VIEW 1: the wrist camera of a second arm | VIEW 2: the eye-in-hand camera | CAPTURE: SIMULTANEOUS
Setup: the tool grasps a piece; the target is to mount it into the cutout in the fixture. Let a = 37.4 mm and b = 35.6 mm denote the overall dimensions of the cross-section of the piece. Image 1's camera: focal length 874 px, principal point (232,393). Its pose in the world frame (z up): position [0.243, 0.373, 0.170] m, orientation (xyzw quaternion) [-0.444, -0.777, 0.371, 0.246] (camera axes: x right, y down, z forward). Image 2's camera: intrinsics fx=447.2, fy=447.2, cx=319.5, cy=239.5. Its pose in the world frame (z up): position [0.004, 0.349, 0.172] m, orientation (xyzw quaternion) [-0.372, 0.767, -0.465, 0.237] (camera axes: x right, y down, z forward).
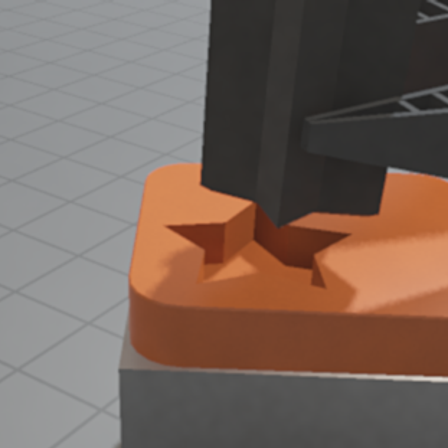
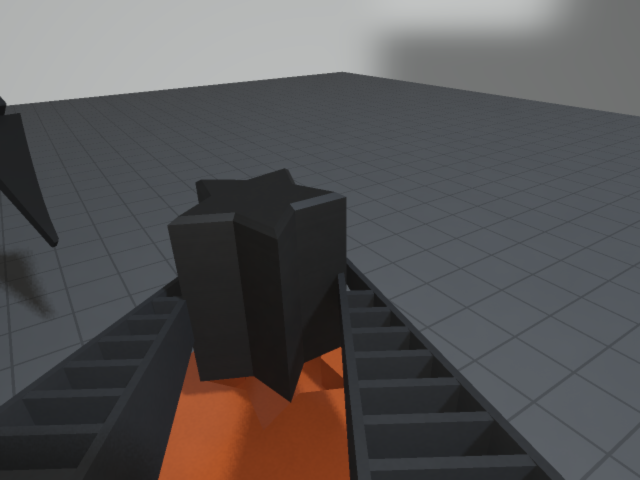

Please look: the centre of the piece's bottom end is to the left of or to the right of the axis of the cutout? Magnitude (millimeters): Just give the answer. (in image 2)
1.7 mm left

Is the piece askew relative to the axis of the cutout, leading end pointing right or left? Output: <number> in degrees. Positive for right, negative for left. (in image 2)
1

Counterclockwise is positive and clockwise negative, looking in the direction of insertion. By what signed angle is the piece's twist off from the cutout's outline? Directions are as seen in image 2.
+23°

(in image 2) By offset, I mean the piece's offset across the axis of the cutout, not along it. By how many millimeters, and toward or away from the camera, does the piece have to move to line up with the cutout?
6.3 mm away from the camera.

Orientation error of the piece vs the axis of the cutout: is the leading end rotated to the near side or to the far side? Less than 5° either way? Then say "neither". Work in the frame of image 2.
neither

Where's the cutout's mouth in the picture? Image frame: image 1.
(258,244)

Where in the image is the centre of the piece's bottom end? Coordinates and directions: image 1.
(292,193)

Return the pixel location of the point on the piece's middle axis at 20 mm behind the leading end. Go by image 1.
(304,99)

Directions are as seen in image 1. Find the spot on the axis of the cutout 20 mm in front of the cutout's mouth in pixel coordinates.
(265,155)

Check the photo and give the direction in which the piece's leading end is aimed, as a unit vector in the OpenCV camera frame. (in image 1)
[-0.08, 0.79, 0.60]

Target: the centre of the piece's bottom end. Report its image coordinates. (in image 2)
(271,350)

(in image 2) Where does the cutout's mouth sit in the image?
(278,365)

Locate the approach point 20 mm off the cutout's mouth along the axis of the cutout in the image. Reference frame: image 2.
(274,307)

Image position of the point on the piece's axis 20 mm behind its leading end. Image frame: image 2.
(264,286)

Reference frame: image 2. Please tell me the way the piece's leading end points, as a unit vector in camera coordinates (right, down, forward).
[0.03, 0.88, 0.47]

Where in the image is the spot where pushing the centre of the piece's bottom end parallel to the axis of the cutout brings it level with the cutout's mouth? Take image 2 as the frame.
(274,382)

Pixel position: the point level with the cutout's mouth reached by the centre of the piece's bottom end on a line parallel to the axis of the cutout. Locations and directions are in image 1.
(287,241)
